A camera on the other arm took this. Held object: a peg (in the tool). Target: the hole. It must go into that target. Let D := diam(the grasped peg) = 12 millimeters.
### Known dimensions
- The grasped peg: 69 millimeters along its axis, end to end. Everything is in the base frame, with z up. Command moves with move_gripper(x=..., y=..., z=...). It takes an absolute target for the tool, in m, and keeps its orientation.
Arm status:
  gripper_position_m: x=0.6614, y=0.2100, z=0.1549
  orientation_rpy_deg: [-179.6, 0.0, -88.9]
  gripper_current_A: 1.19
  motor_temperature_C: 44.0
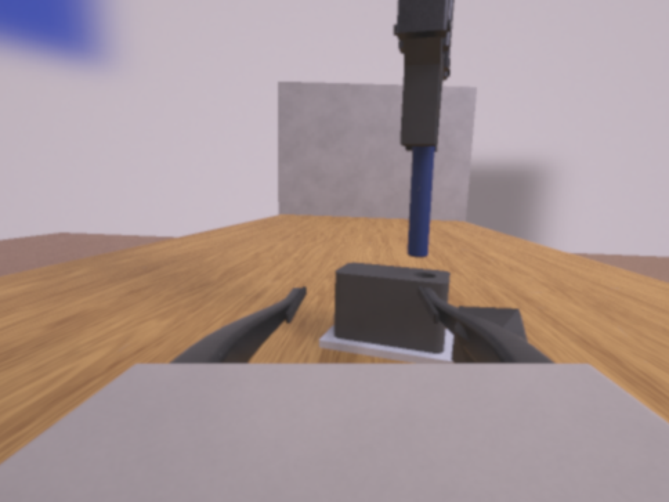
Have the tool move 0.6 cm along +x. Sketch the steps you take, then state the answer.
Now at x=0.6614, y=0.2100, z=0.1549
Move by x=0.0060, y=0.0000, z=0.0000
x: 0.6614 + 0.0060 = 0.6674
y: 0.2100 + 0.0000 = 0.2100
z: 0.1549 + 0.0000 = 0.1549
=> move_gripper(x=0.6674, y=0.2100, z=0.1549)
